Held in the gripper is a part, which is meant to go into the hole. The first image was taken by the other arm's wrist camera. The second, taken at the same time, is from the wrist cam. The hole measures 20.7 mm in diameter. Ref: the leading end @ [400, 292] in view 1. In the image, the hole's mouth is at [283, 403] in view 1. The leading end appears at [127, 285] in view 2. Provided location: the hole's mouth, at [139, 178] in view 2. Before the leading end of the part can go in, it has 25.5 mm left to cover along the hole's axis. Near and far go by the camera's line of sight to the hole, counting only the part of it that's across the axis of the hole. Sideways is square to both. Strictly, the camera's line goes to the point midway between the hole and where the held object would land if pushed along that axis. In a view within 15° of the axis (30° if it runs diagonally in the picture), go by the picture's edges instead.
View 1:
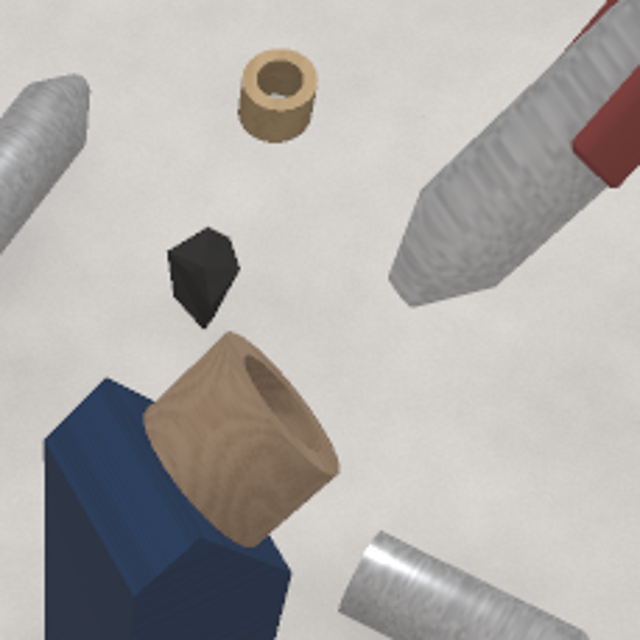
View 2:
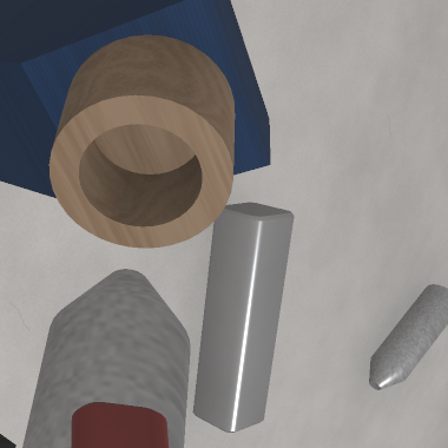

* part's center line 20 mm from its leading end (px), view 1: [501, 198]
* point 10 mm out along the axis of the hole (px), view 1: [328, 362]
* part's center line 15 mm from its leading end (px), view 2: [116, 363]
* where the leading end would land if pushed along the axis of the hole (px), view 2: [143, 179]
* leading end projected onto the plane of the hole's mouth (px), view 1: [281, 401]
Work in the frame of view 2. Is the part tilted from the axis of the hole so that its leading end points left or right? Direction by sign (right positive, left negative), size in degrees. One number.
0
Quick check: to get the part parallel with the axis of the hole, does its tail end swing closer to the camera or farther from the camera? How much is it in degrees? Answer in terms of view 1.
0°
